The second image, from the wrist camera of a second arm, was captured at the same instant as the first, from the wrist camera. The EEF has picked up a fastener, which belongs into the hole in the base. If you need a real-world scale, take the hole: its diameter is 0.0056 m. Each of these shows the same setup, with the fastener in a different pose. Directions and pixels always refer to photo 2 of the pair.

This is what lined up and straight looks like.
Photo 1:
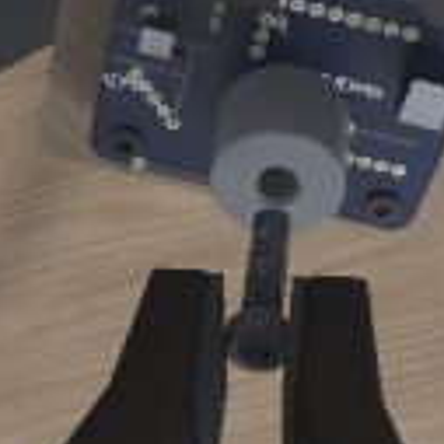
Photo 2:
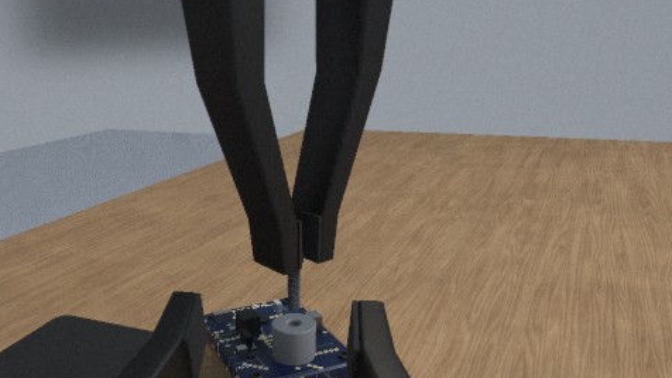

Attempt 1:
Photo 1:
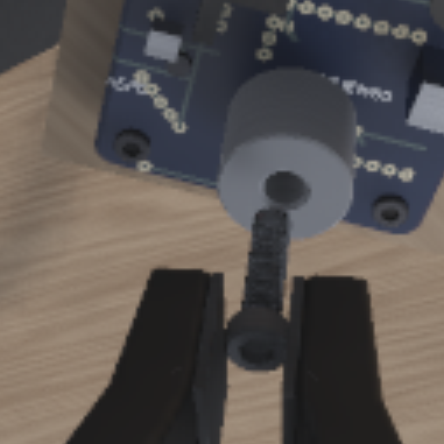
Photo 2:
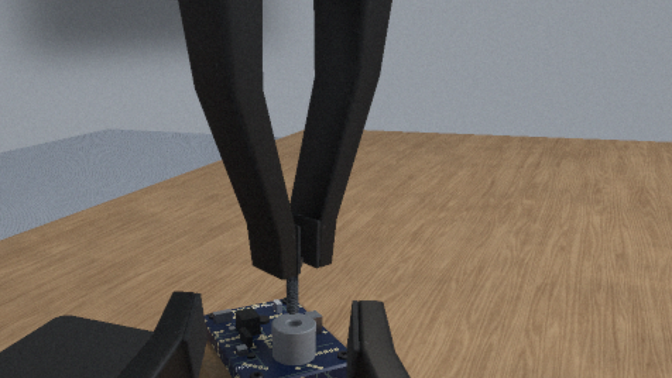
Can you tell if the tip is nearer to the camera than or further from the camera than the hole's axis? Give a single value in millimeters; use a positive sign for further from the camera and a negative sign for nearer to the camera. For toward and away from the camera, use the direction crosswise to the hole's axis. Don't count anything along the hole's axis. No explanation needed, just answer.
-1.1
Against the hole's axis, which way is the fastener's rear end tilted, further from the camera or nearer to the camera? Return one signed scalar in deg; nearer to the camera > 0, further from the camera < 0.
0
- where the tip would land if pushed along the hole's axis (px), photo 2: x=292, y=323
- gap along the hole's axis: 5.5 mm
